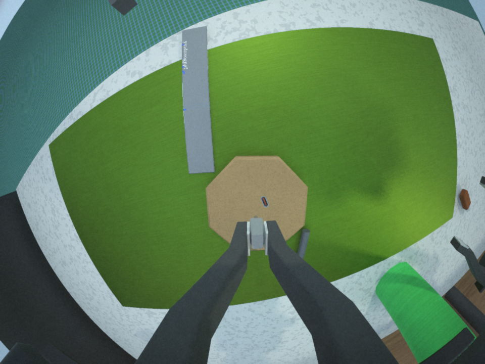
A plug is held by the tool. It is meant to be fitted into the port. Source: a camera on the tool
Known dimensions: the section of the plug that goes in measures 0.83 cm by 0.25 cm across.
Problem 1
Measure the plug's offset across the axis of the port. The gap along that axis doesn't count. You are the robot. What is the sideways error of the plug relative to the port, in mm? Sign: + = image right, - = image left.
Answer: -8.3 mm

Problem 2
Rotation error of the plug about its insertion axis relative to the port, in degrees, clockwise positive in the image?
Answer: +21

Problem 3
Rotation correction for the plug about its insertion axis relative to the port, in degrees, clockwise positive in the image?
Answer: -21
